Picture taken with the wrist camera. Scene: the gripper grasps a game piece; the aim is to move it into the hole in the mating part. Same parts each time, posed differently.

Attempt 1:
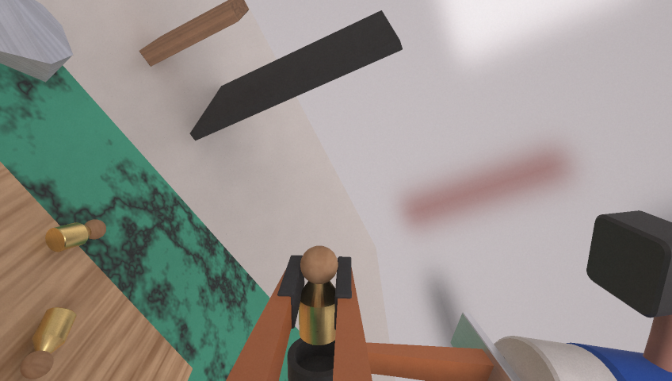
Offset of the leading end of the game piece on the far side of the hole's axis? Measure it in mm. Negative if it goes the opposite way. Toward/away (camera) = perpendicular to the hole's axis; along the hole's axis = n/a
-1.8
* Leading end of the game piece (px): (319, 332)

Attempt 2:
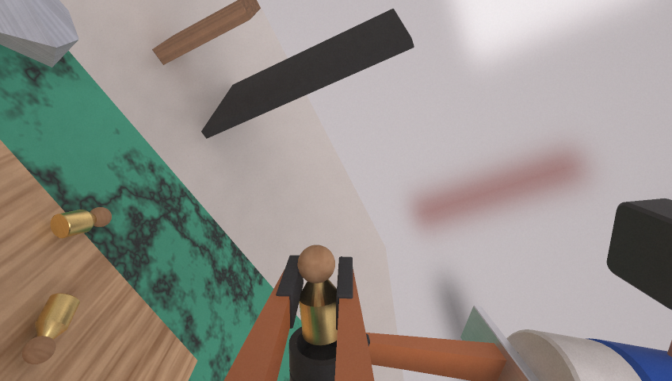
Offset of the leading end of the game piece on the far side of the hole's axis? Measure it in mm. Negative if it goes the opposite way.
1.9
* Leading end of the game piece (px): (322, 333)

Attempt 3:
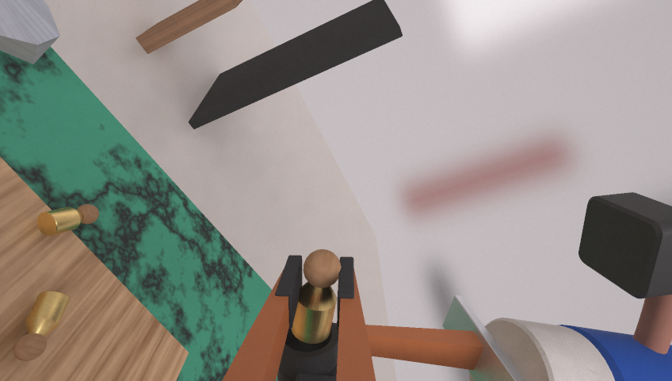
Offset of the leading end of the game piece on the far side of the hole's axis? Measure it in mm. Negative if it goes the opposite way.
-1.1
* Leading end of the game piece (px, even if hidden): (310, 329)

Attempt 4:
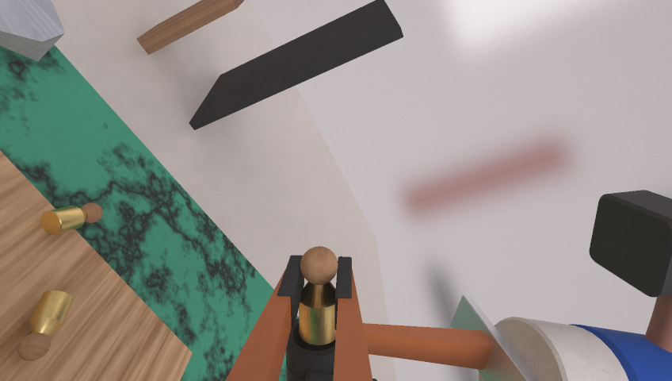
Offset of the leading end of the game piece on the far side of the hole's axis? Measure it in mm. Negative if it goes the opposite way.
-1.7
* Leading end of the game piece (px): (319, 332)

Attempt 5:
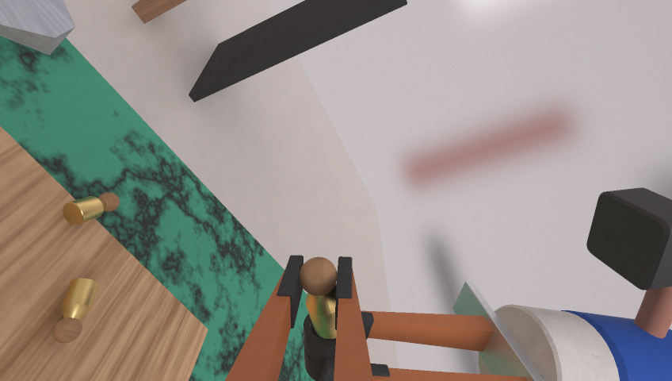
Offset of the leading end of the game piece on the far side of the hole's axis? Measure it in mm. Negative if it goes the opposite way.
-5.8
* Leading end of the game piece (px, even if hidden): (332, 322)

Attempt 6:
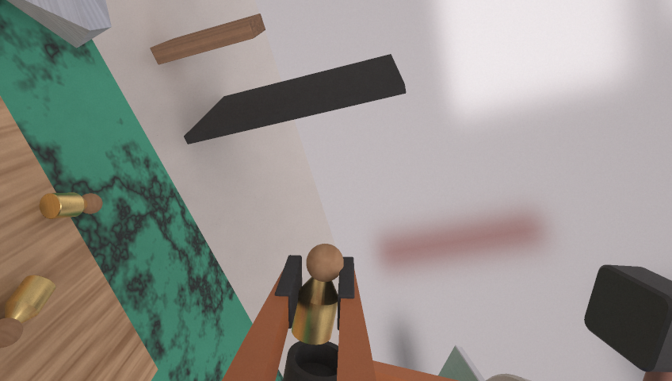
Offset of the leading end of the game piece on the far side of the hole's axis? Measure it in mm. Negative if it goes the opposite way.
0.1
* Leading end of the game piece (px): (311, 333)

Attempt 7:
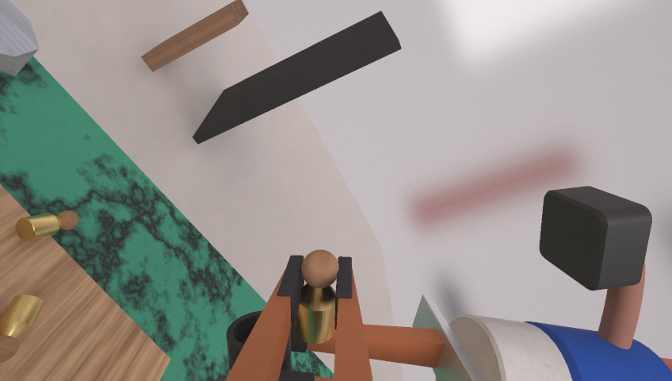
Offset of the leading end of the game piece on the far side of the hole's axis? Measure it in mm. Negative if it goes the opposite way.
-6.8
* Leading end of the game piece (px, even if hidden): (314, 329)

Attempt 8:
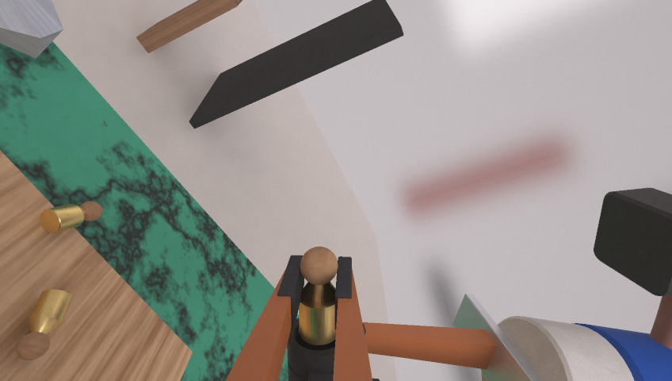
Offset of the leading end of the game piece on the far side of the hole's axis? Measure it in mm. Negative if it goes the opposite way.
0.0
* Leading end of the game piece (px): (319, 332)
